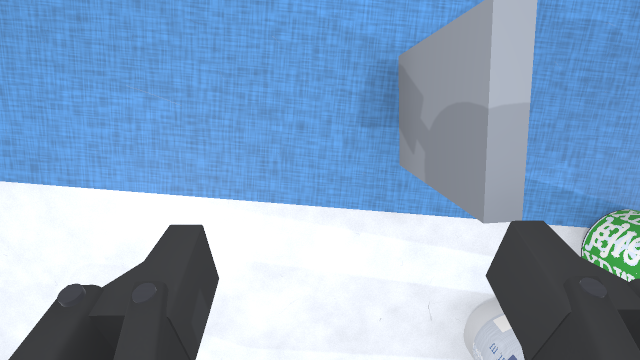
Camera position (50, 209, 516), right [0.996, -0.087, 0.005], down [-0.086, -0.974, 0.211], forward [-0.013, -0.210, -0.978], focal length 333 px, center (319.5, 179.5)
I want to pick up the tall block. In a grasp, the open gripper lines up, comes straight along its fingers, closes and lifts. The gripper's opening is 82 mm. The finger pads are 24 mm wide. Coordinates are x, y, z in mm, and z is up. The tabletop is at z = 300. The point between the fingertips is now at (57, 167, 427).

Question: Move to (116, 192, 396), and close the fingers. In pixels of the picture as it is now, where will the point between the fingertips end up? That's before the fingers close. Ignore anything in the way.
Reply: (503, 138)

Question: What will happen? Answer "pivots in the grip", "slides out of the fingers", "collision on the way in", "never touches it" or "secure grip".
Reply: secure grip

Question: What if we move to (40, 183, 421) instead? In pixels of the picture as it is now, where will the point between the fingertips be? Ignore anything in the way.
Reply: (292, 199)

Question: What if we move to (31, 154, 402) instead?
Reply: (279, 261)
